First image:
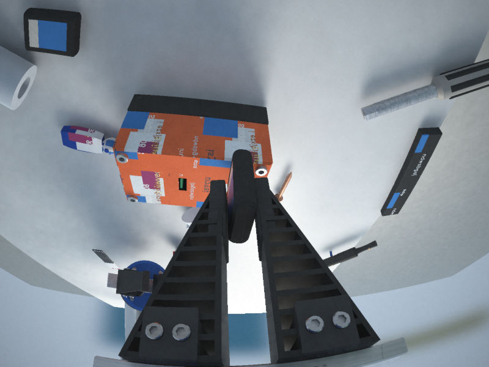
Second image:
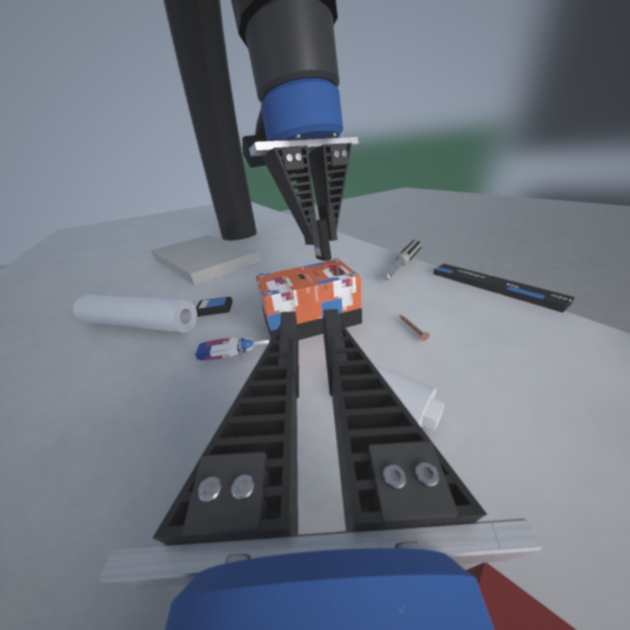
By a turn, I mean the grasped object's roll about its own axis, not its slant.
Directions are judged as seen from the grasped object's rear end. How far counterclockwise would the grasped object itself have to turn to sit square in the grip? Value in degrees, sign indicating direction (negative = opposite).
11
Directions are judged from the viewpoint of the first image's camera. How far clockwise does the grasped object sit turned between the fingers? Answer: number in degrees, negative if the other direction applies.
11
